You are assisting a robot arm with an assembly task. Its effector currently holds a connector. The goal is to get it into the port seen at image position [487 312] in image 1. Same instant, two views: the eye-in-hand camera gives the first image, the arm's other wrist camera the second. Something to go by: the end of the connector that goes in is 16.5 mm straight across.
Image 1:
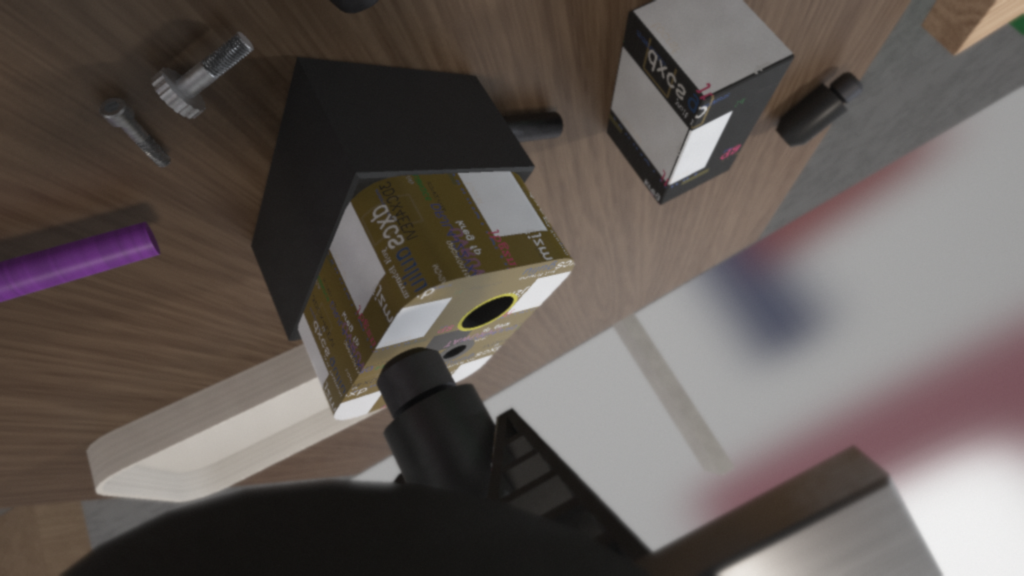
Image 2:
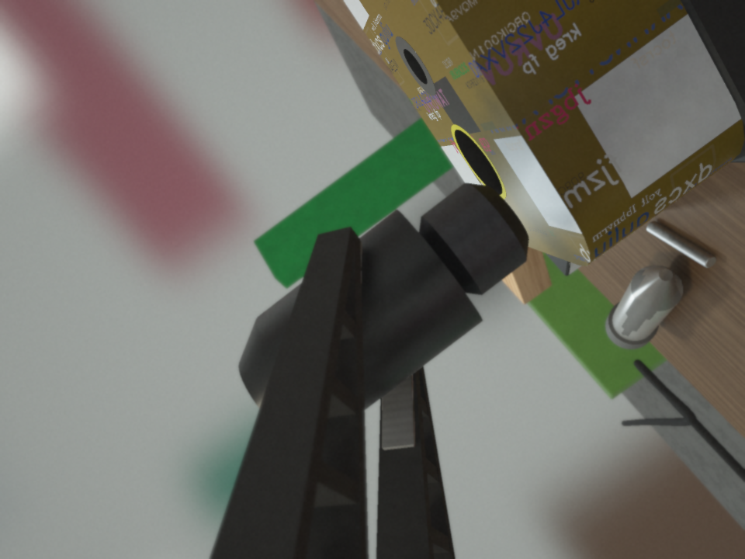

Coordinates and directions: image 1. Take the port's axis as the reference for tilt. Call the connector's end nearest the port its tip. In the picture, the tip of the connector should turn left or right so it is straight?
right
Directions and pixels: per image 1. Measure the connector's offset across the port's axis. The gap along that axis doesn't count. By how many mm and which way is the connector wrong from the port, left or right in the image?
25 mm left
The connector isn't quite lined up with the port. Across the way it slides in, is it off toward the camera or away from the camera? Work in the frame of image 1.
toward
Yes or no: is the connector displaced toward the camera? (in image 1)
Yes
